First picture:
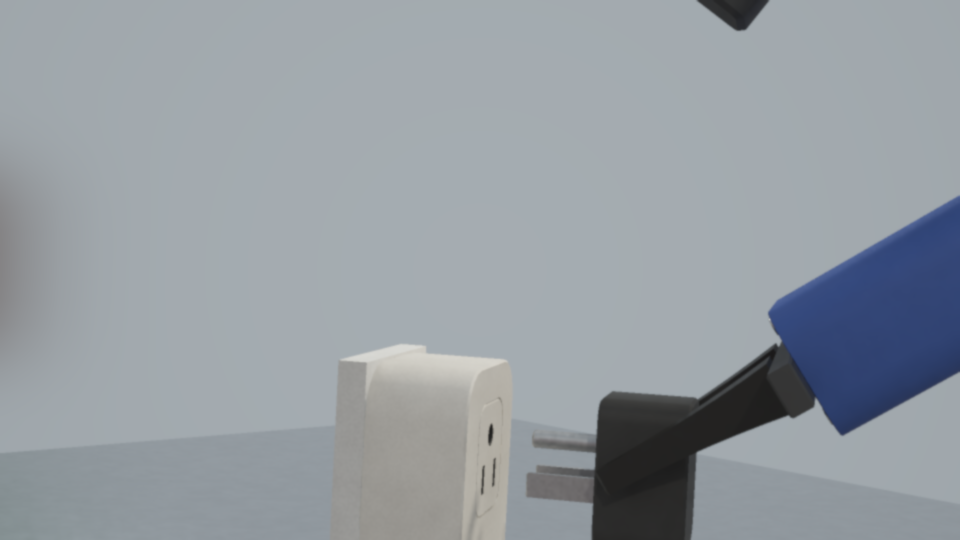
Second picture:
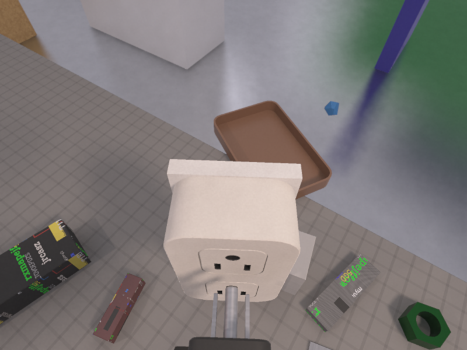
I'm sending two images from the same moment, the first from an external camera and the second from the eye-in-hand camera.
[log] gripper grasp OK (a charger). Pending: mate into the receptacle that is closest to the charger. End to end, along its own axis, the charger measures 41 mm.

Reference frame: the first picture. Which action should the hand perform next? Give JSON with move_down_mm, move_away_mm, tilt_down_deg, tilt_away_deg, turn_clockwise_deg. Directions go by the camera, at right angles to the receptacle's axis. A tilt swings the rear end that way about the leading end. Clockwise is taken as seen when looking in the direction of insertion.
{"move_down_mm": 0.0, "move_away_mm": -0.1, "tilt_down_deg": 0, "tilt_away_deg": 0, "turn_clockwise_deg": 0}
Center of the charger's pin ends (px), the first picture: (532, 460)
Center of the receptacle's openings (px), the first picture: (489, 456)
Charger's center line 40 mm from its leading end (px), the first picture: (686, 474)
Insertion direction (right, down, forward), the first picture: [-0.97, -0.06, 0.23]
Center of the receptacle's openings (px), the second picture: (232, 263)
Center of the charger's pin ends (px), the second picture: (231, 291)
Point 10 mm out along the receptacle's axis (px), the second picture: (231, 287)
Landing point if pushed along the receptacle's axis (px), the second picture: (232, 263)
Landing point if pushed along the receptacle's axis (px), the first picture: (489, 456)
